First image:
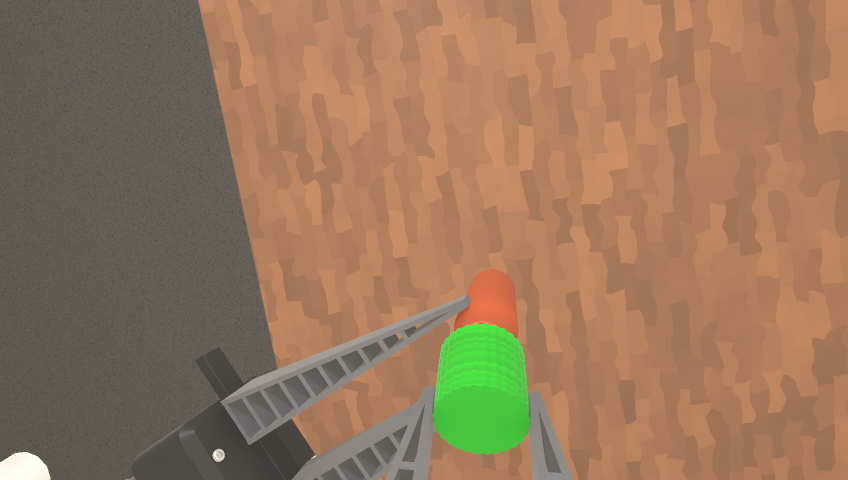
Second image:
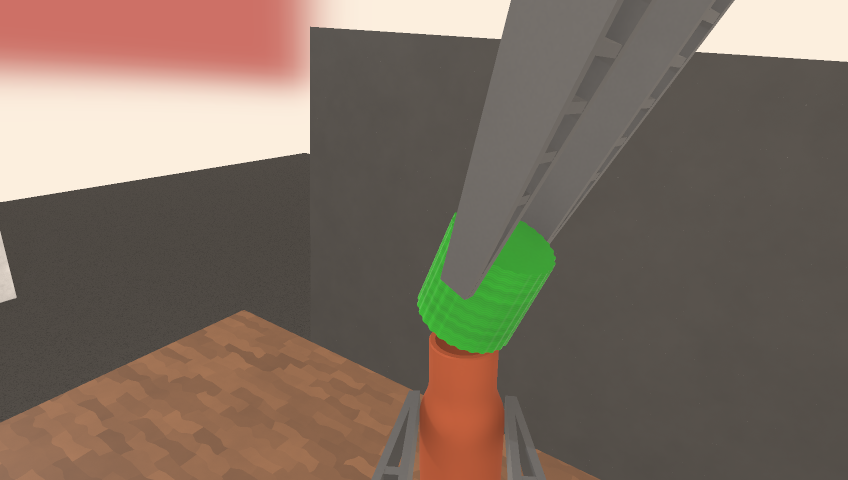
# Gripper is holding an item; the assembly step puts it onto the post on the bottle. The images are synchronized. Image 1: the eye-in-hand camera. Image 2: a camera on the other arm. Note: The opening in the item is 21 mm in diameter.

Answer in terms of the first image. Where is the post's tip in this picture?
(482, 349)
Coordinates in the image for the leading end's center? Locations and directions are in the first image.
(481, 356)
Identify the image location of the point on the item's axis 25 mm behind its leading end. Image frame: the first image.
(480, 418)
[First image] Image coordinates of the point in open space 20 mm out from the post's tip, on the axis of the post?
(479, 370)
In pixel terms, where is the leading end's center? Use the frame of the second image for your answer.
(464, 314)
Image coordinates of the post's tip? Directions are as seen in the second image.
(463, 339)
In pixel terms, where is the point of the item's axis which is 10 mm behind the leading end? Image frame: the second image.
(478, 287)
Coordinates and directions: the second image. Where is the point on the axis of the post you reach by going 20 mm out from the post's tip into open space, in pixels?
(465, 272)
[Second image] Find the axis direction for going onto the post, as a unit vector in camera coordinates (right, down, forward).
[0.00, 0.94, 0.35]
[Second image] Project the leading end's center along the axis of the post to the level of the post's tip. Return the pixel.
(463, 339)
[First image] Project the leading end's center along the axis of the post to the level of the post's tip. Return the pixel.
(482, 349)
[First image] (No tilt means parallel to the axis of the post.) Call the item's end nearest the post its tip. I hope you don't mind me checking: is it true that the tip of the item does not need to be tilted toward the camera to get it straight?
Yes
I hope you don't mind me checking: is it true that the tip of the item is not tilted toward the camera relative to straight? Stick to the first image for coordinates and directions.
No
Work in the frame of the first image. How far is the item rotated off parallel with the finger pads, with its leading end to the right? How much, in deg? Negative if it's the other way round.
0.0
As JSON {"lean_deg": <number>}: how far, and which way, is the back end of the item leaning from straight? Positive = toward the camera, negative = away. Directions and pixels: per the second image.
{"lean_deg": 11.9}
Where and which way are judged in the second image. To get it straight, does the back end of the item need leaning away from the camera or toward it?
Away from the camera
